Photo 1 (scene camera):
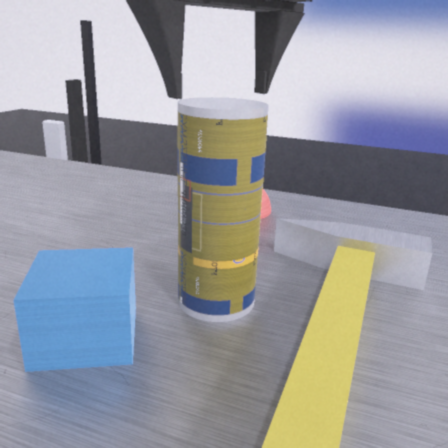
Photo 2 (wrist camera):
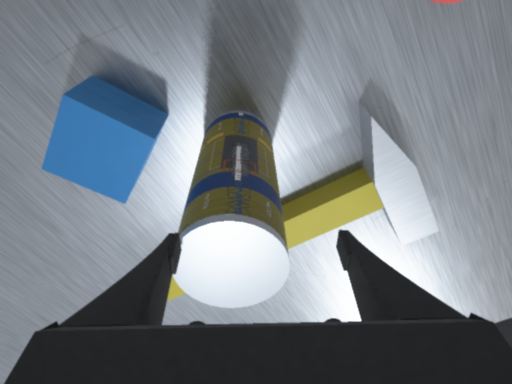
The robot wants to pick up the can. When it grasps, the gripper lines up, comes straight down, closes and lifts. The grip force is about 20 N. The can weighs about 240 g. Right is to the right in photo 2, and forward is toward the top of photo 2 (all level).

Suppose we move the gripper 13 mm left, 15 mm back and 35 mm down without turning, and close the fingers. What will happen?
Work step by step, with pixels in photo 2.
Open fingertips: (170, 219) and (294, 217)
Their height above the table: 101 mm
Way in: clear.
The fingers overlap it by 33 mm from their tips.
Width at the pads: 52 mm
Once gripped, the pads press on it head-on.
Weight: about 240 g
Center of mass: (235, 189), 3 mm horizontally from the middle of where it's gripped
The pads can hold that.
Answer: It's held firmly, and lifts cleanly.

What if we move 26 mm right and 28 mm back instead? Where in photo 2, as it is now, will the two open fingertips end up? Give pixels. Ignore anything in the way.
(243, 286) and (384, 283)

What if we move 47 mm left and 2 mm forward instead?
(64, 237) and (223, 235)
